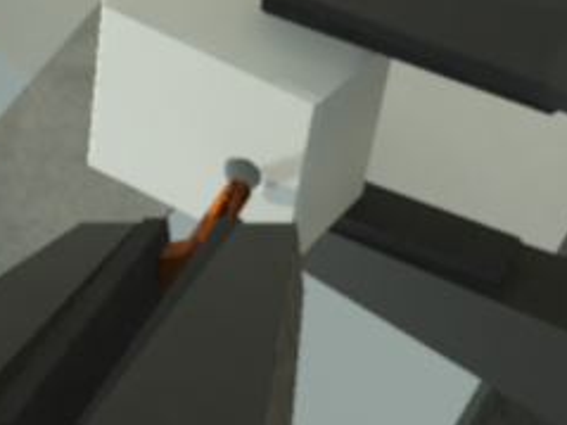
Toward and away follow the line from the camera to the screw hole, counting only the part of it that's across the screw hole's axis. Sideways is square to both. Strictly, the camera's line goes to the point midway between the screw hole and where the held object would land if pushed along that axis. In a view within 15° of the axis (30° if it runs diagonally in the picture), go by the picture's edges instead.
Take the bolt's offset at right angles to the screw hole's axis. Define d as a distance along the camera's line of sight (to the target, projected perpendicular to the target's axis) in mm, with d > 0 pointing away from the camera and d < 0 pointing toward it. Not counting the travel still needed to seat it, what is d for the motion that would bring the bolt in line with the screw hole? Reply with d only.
-1
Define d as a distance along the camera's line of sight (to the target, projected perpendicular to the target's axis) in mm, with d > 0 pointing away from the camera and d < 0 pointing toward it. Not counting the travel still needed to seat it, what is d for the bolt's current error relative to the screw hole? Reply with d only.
1
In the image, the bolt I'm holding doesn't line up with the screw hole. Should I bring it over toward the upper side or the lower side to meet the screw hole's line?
upper
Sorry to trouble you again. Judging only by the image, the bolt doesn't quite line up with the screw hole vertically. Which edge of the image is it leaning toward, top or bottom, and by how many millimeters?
Bottom, 1 mm
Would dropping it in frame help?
No
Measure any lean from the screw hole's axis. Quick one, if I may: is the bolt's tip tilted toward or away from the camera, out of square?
Away
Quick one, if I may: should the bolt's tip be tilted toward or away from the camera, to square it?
Toward
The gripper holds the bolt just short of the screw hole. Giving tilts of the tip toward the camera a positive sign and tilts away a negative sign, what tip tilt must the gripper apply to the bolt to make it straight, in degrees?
+18°
